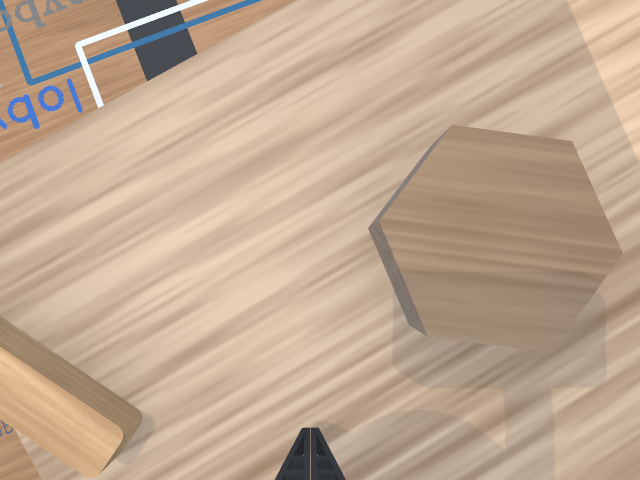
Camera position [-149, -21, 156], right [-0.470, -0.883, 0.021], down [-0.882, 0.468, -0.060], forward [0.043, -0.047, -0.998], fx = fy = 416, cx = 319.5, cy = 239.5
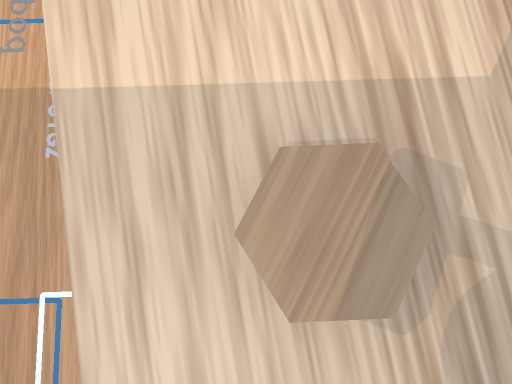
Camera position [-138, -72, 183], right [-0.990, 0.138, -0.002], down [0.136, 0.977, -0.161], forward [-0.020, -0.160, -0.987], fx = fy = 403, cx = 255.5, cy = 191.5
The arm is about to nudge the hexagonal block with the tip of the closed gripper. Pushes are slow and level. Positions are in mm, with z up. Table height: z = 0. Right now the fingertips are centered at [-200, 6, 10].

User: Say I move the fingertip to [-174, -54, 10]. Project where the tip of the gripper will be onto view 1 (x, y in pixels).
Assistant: [425, 284]

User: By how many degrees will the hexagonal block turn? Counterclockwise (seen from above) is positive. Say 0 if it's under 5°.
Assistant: 0
